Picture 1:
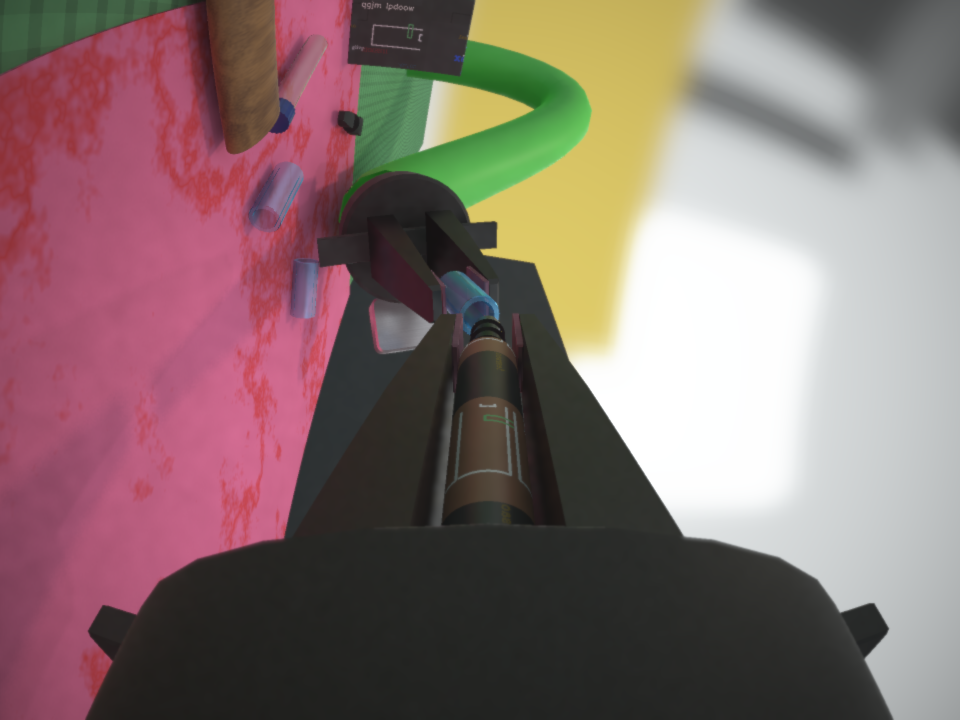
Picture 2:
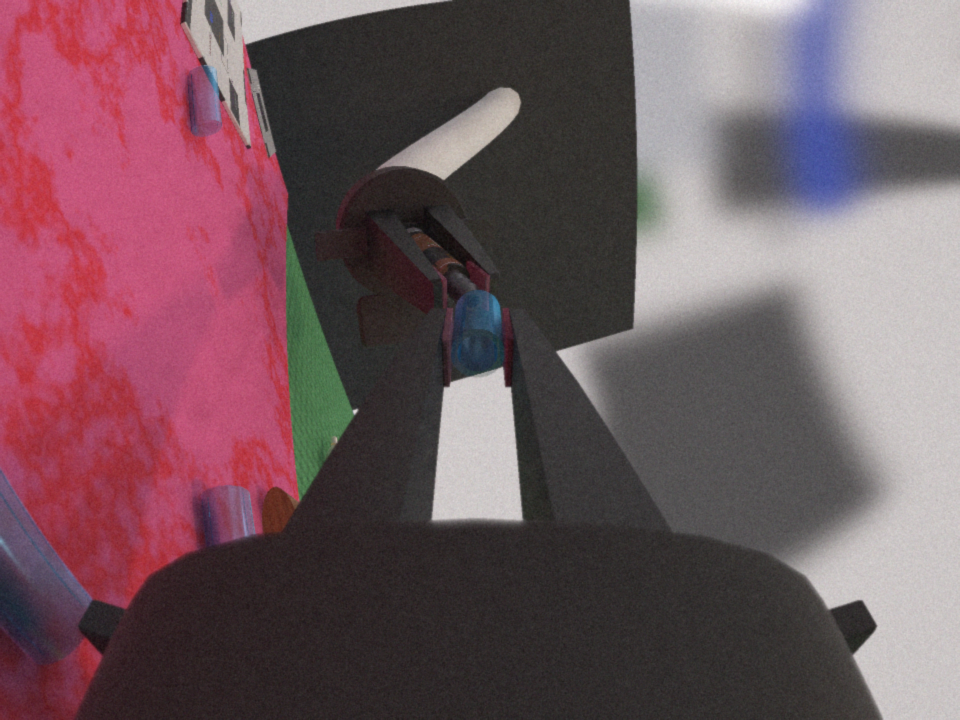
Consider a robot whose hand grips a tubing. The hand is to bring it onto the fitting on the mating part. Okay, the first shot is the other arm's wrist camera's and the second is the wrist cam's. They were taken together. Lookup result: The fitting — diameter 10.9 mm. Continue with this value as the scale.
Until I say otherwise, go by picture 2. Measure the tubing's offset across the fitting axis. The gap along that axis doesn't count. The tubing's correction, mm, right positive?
2.9 mm
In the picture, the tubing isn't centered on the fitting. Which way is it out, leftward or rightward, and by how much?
Leftward, 2.9 mm
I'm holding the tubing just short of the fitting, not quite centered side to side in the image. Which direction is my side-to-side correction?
Rightward.
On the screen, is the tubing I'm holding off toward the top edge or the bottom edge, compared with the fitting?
top
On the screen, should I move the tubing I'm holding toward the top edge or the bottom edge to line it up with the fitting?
bottom
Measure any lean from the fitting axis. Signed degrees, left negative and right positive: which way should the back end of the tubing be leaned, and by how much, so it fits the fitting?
+19.4°
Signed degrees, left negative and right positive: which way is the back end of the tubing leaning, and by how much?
-19.4°
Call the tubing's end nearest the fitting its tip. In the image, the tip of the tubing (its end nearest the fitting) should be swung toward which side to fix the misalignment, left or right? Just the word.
left
